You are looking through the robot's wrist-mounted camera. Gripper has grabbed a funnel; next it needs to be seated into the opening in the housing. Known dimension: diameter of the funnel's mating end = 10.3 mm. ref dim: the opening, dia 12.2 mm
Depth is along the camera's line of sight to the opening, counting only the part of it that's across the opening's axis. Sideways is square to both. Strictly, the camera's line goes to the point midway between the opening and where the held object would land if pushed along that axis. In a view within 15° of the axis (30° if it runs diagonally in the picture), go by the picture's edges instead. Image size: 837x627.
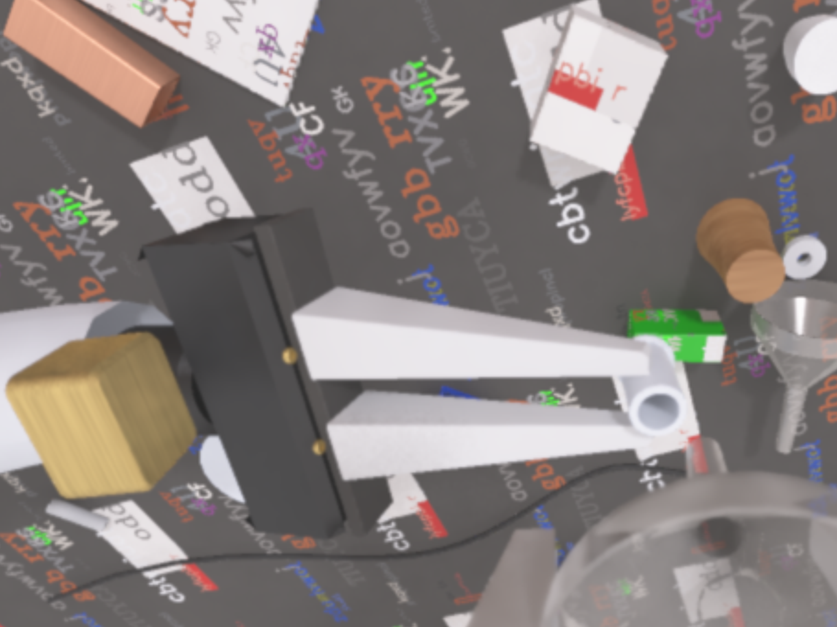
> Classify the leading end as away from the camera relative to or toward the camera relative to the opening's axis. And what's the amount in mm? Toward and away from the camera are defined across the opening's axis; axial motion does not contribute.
Toward, 3.3 mm
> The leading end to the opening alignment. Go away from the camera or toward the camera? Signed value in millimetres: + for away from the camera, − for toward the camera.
3.3
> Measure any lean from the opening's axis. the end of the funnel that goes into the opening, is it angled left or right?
right
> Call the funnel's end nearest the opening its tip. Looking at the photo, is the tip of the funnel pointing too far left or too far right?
It's pointing too far right.
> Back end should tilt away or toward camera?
away
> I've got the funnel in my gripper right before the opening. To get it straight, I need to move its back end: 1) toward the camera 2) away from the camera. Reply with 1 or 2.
2
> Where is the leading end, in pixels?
(703, 452)
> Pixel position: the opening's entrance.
(658, 411)
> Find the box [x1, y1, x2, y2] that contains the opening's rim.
[637, 393, 679, 430]
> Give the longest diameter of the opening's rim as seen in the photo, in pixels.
43 px
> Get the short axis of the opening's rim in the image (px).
36 px
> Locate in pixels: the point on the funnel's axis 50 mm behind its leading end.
(722, 560)
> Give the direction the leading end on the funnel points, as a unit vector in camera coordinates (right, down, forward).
[0.13, -0.33, 0.93]
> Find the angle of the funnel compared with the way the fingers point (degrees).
9°
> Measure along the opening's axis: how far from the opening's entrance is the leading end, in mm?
30.5 mm
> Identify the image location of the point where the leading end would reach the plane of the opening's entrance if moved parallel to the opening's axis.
(681, 393)
